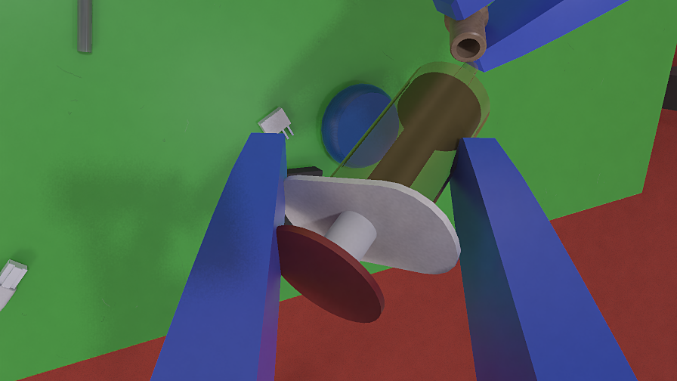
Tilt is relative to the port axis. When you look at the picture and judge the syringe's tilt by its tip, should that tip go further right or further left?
The tip should go further left.
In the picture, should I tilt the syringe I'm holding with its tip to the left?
Yes
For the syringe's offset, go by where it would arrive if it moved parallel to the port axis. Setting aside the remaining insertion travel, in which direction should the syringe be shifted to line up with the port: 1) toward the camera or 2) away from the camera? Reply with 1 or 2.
2
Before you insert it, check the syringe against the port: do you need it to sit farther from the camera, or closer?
Farther
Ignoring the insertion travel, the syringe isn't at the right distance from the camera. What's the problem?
It's too close to the camera.
